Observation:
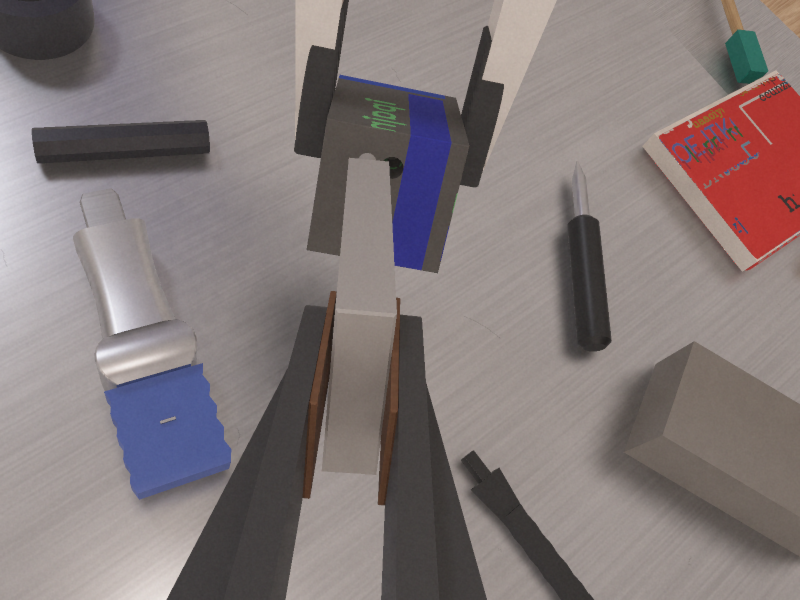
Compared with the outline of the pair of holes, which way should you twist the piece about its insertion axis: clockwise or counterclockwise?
Twist it clockwise.
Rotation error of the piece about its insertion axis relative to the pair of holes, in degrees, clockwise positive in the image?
-5
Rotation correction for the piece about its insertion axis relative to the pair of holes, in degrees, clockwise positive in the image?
+5
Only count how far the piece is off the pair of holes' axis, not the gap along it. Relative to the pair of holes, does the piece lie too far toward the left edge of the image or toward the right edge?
It lies too far toward the left edge.
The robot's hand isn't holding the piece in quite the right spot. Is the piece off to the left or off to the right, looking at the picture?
It's off to the left.
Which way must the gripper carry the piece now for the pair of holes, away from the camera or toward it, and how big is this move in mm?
Away from the camera, 2 mm.
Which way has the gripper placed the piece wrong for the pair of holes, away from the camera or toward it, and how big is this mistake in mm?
Toward the camera, 2 mm.
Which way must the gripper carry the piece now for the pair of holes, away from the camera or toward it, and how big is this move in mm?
Away from the camera, 2 mm.
